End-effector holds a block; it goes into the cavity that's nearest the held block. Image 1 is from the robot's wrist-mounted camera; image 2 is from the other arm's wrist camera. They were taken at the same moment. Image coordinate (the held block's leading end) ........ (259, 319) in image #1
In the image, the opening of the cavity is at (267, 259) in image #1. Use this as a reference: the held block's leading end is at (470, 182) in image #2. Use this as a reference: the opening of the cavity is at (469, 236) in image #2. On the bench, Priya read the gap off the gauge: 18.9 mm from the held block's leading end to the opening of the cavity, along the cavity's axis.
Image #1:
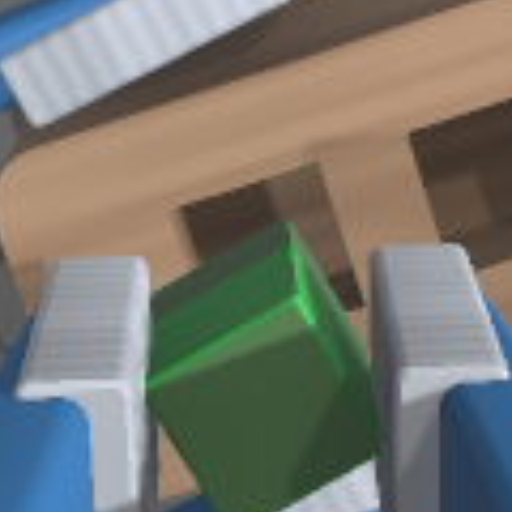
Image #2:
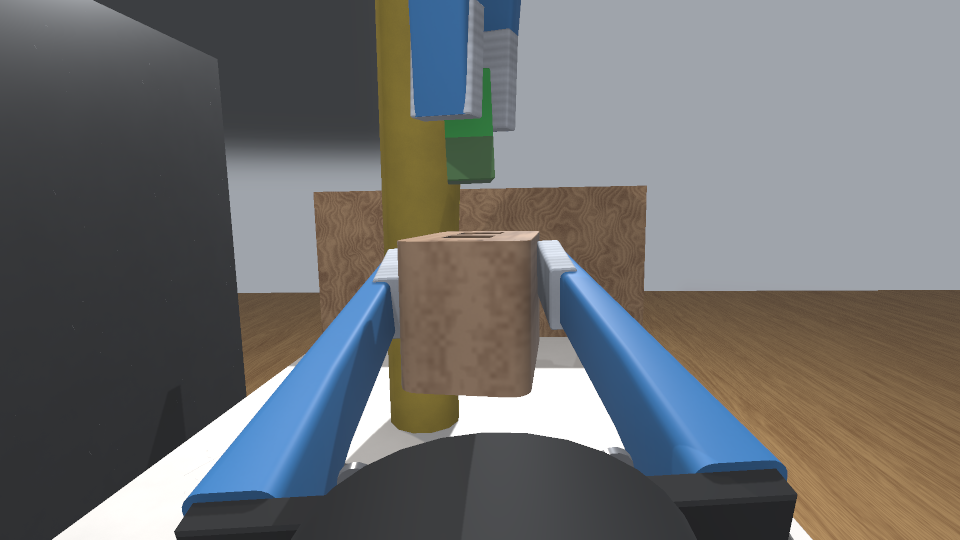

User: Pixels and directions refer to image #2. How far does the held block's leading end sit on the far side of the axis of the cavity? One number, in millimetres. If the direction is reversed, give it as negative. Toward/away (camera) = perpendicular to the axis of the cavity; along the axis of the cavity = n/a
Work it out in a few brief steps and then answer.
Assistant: Image #2: tip at (470, 182), cavity at (469, 236)
Image #1: tip at (259, 319), cavity at (267, 259)
Let g be the gap along the axis, d the offset away from image #2's camera, and s the offset to the right in image #2
s ≈ 0.6 mm
In image #2 it looks 18.8 mm out along the axis: 1.0 g + 0.05 d = 18.8
In image #1 it looks -1.3 mm across the axis (right is positive): 0.91 d + 0.42 s = -1.3
Solving: g = 18.9 mm, d = -1.7 mm
=> -1.7
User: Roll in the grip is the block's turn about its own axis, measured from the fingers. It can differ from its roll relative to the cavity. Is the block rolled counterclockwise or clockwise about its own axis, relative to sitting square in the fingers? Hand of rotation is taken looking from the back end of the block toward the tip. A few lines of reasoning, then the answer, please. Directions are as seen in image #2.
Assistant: Across its tip, its midline runs from (449, 183) to (491, 181)
Square in the fingers, that would run from (451, 183) to (489, 180)
So it's rolled about 29° counterclockwise
=> counterclockwise
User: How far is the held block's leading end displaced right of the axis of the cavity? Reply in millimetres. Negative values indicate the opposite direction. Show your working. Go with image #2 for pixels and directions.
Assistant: Tip at (470, 182), cavity at (469, 236)
Gap along the axis ≈ 18.9 mm
Pushed straight in, it lands at (471, 236)
Its miss has a component of 1.7 px right
Scale that way ≈ 2.85 px/mm
Offset = 1.7 / 2.85 = 0.6 mm
=> 0.6
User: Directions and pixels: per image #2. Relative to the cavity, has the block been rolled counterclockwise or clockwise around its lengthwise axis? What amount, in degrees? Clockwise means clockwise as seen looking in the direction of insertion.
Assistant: counterclockwise, 12°
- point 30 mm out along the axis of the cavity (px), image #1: (272, 338)
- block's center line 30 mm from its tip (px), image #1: (263, 401)
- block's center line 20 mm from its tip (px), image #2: (467, 122)
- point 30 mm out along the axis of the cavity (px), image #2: (468, 149)
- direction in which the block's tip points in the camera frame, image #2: [0.05, 0.99, 0.10]
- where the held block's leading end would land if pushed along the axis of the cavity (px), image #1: (256, 271)
